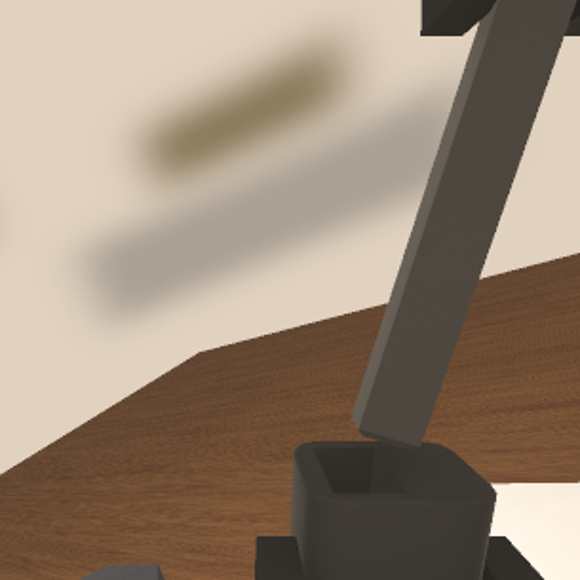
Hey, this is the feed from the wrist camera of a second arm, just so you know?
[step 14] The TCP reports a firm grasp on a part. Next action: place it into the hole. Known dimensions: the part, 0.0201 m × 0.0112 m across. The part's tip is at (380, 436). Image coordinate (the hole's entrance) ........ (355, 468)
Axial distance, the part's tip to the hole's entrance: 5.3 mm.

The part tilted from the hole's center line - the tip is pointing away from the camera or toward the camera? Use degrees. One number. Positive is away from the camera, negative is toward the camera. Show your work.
If it were straight, the part would be seen about 71° from end-on
It's seen about 84° from end-on
Its rear end leans 84 - 71 = 13° away from the camera, so its tip points toward the camera
Answer: -13
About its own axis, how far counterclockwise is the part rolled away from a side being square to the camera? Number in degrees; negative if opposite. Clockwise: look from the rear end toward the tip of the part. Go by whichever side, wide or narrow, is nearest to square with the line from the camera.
9
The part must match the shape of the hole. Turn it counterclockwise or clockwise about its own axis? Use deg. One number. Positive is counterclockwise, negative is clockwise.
11
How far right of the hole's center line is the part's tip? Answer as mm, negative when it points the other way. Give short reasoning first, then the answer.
Tip at (380, 436), hole at (355, 468)
Gap along the axis ≈ 5.3 mm
Pushed straight in, it lands at (377, 461)
Its miss has a component of 21.4 px right
Scale that way ≈ 5.25 px/mm
Offset = 21.4 / 5.25 = 4.1 mm
Answer: 4.1
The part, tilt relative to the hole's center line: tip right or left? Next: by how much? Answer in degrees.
left, 12°
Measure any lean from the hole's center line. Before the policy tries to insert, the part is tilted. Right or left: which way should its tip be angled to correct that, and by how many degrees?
Right, 12 degrees
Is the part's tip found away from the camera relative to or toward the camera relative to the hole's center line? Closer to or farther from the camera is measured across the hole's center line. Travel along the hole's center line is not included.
away
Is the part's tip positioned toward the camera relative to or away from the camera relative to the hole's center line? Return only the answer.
away
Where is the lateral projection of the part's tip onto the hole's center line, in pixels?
(357, 442)
